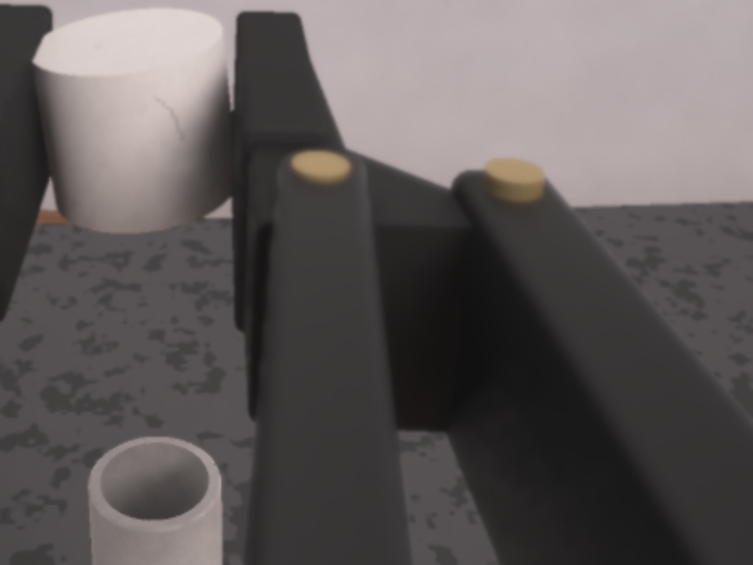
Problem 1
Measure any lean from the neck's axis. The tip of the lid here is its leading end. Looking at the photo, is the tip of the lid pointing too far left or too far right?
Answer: It's pointing too far right.
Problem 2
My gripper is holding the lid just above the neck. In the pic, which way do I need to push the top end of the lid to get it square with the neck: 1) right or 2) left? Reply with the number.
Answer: 1
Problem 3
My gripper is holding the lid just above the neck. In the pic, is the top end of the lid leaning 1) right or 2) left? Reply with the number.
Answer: 2
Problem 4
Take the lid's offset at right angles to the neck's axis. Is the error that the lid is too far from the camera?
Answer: Yes
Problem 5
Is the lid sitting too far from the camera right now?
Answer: Yes
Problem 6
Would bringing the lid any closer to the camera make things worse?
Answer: No
